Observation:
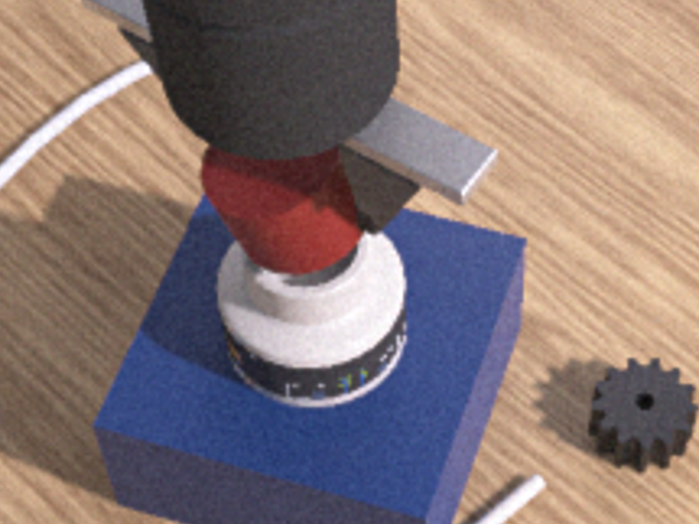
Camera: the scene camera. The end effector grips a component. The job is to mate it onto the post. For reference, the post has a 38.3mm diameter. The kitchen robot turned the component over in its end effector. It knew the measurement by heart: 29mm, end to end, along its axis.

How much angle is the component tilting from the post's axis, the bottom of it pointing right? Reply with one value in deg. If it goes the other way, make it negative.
17
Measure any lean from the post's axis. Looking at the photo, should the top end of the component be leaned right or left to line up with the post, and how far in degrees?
Right, 17°
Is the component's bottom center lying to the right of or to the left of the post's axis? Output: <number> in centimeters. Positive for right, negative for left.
0.1
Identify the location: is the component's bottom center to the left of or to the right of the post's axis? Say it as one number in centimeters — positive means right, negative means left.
0.1
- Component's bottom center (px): (306, 214)
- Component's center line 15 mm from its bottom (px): (288, 184)
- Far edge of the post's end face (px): (300, 193)
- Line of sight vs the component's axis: 41°
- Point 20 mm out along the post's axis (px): (301, 202)
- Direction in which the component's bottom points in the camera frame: [0.31, 0.49, 0.82]
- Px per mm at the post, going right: 3.4
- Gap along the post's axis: 1.2 cm
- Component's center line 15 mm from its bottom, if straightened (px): (303, 182)
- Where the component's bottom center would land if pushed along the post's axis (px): (309, 238)
